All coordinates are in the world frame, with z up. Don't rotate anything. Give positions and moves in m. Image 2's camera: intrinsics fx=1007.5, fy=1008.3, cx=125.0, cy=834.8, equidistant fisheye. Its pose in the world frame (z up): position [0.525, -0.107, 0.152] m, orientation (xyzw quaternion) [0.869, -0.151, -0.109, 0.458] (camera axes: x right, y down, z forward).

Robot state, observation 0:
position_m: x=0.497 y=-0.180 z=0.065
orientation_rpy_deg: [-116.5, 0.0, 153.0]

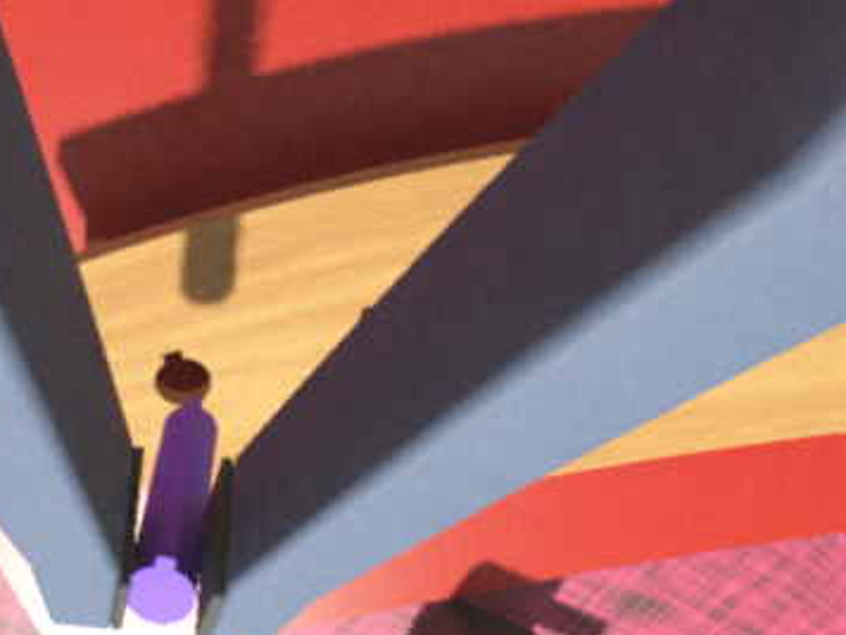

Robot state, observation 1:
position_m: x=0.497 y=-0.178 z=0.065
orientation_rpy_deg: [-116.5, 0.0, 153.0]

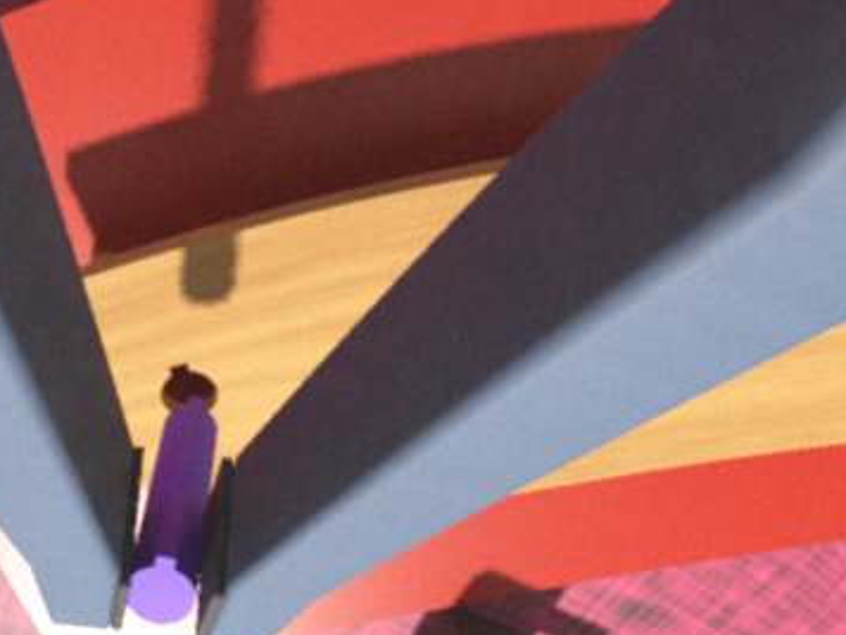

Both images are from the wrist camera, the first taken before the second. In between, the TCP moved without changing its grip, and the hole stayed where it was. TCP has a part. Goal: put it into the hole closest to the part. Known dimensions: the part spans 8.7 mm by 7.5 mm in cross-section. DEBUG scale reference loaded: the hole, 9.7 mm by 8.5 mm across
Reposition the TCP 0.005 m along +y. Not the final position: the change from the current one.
x=0.000 y=0.005 z=0.000
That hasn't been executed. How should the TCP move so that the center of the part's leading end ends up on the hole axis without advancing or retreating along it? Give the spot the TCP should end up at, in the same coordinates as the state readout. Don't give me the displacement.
x=0.496 y=-0.181 z=0.065
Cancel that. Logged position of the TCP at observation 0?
x=0.497 y=-0.180 z=0.065
